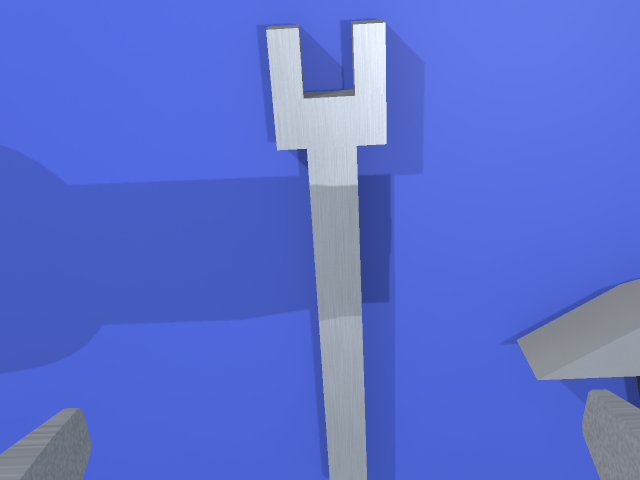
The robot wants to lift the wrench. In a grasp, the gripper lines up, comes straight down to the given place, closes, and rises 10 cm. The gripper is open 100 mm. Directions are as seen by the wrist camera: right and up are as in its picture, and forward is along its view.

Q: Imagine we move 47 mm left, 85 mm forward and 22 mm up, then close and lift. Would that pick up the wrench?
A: No.

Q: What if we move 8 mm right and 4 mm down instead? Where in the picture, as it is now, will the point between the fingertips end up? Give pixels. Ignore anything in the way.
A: (375, 434)

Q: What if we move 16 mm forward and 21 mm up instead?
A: (332, 303)

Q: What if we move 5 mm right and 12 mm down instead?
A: (361, 479)

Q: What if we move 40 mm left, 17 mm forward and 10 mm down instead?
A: (160, 437)

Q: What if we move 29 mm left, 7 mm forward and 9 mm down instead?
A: (196, 447)

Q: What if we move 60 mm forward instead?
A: (329, 357)

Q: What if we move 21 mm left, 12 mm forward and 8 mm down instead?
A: (236, 437)
